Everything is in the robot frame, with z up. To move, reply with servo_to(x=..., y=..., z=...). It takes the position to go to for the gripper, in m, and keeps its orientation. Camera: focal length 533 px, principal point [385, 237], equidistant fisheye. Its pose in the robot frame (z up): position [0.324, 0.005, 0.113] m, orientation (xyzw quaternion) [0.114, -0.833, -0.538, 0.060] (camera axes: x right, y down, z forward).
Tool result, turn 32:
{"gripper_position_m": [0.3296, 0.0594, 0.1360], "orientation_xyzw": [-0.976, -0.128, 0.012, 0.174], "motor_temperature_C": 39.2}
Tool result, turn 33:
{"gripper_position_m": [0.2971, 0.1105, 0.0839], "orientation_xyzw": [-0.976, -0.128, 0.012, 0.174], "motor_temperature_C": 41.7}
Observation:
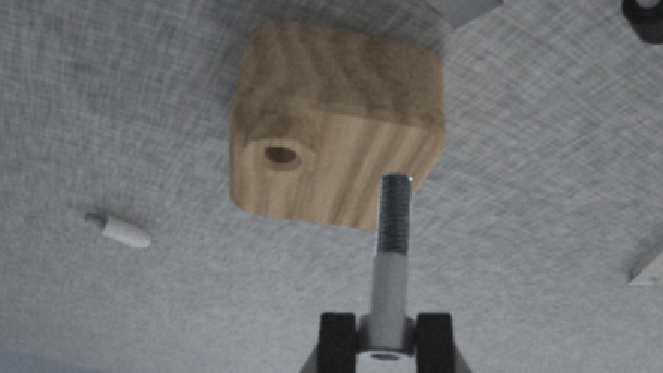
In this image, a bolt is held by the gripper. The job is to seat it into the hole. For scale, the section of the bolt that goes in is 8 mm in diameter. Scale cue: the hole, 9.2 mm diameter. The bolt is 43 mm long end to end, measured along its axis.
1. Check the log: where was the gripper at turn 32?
[0.3296, 0.0594, 0.1360]
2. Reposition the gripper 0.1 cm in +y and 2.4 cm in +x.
servo_to(x=0.3211, y=0.1115, z=0.0839)
